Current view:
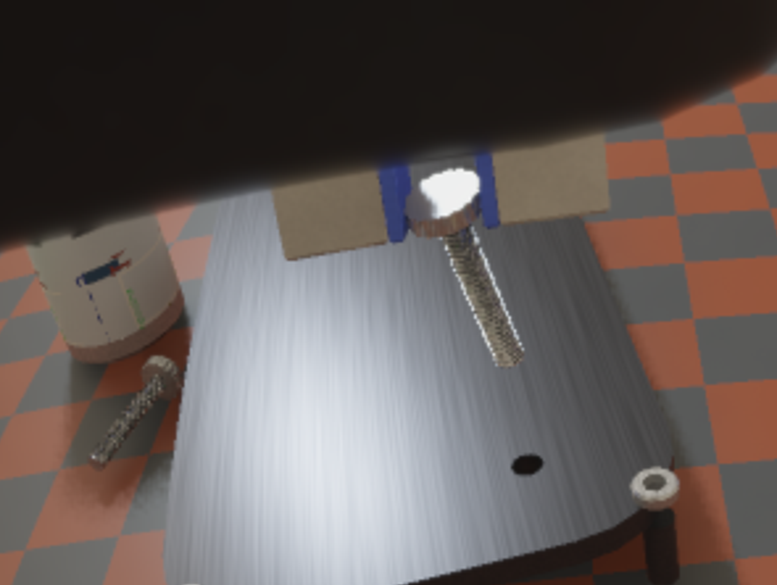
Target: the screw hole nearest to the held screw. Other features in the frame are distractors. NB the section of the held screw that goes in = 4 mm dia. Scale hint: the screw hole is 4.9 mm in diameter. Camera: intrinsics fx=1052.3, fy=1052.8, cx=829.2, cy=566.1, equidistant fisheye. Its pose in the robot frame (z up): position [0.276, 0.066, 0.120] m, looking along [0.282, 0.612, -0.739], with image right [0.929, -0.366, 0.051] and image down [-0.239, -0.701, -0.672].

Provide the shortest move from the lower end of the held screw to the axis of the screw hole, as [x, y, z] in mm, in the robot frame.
[-0.3, 3.7, 0.0]

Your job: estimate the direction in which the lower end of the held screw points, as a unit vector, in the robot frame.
[0.18, 0.10, -0.98]

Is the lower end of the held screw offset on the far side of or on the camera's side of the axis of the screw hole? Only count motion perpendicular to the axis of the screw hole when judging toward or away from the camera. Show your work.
Lower end at (510, 357), screw hole at (527, 464)
Gap along the axis ≈ 22.1 mm
Pushed straight in, it lands at (533, 480)
Its miss has a component of 16.9 px towards the camera
Scale that way ≈ 4.53 px/mm
Offset = 16.9 / 4.53 = 3.7 mm
Answer: Camera's side

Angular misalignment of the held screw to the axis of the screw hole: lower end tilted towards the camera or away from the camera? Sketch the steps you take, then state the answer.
If it were straight, the held screw would be seen about 55° from end-on
It's seen about 49° from end-on
Its top leans 55 - 49 = 6° towards the camera, so its lower end points away from the camera
Answer: Away

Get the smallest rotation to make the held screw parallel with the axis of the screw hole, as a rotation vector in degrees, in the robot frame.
[-6, 11, 0]
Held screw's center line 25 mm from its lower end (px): (447, 209)
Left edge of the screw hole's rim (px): (511, 468)
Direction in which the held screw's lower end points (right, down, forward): [0.08, 0.54, 0.84]
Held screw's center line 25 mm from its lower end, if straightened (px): (483, 188)
